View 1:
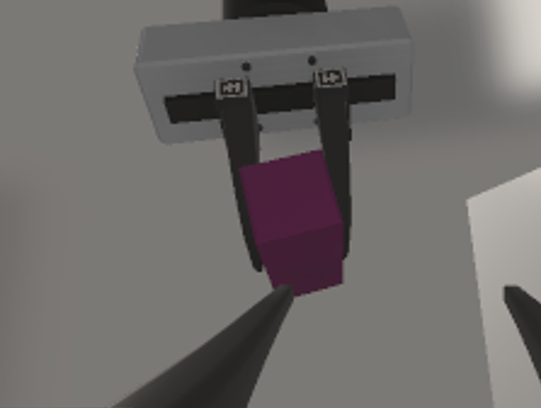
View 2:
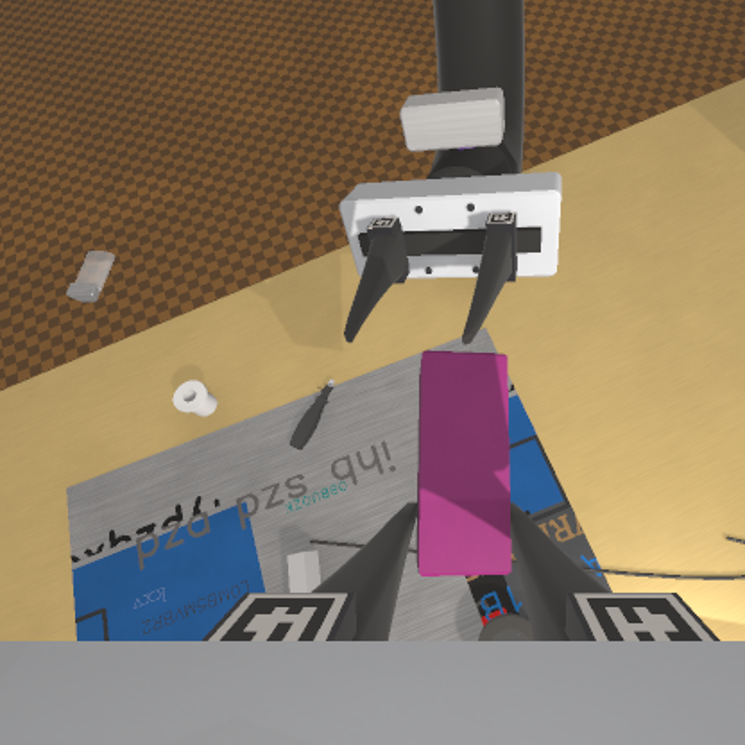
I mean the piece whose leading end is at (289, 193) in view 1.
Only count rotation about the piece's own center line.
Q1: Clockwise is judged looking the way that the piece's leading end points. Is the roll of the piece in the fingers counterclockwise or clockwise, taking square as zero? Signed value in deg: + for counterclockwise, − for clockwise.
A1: -7
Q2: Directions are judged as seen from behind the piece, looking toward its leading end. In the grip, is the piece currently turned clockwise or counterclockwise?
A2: clockwise
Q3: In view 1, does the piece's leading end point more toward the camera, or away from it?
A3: toward
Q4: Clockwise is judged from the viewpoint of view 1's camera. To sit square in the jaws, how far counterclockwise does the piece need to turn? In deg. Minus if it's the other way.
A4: -7
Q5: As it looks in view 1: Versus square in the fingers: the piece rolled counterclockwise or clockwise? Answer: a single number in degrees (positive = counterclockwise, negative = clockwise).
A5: +7
